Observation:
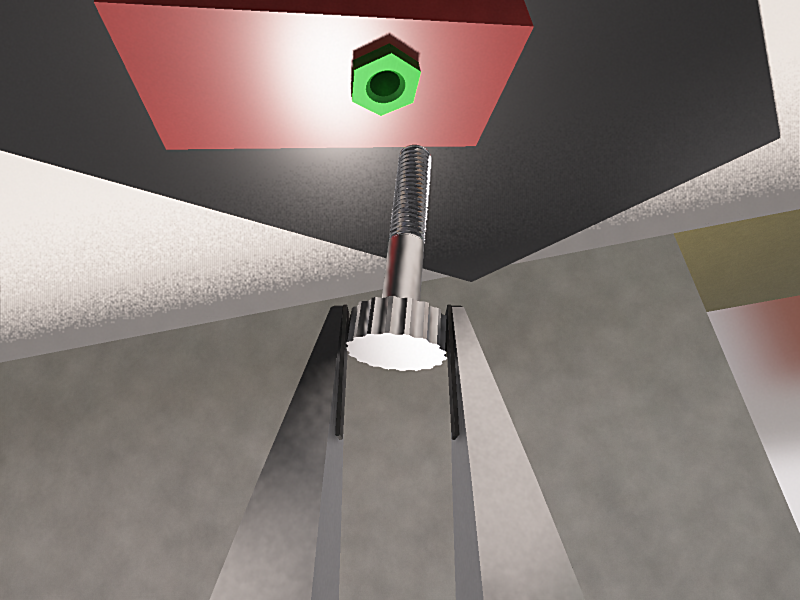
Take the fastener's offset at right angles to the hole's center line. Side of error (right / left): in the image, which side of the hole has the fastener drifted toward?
Right
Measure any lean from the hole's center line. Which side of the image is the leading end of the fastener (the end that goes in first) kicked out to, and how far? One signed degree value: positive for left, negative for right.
-13°
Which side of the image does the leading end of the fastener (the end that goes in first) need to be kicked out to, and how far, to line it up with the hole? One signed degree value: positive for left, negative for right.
13°
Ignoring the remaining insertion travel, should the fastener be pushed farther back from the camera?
Yes.
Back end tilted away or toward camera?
toward
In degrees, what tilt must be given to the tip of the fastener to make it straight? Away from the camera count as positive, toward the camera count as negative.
-10°
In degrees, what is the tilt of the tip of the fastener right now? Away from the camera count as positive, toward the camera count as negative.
+10°
